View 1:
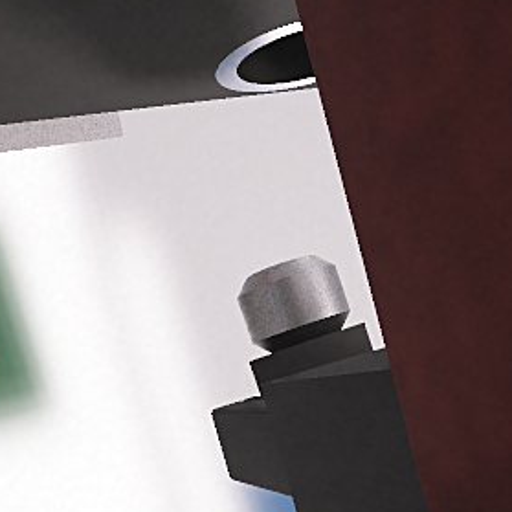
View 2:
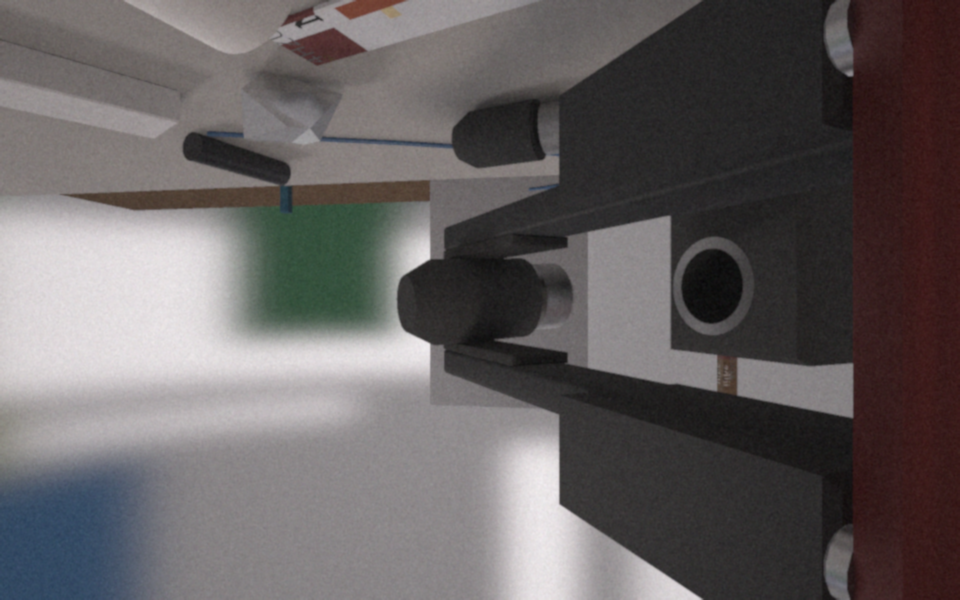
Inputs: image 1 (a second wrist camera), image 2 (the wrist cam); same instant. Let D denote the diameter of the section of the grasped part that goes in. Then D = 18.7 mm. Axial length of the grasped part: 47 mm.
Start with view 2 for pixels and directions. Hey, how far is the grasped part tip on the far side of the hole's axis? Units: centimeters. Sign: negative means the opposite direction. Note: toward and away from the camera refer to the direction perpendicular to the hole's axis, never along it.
3.2
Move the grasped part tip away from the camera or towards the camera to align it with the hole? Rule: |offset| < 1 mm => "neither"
Towards
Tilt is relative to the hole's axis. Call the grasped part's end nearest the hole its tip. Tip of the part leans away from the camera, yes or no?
Yes
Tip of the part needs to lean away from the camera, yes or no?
No
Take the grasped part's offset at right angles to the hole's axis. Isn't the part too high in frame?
No
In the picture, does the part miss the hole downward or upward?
It misses downward in the picture.
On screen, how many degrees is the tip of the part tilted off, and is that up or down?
3°, up
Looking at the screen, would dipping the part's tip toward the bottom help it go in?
Yes
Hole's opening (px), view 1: (306, 55)
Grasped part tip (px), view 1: (281, 267)
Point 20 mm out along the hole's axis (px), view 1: (342, 206)
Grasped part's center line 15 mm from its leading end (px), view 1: (308, 347)
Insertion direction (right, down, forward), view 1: [-0.24, -0.96, -0.15]
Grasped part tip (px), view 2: (560, 295)
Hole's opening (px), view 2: (710, 286)
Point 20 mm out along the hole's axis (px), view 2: (647, 285)
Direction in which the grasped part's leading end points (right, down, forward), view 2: [0.89, -0.05, 0.46]
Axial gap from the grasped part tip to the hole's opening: 2.4 cm
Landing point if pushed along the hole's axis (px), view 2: (626, 295)
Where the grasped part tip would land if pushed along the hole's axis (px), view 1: (245, 130)
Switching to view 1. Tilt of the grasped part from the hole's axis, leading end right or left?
Left
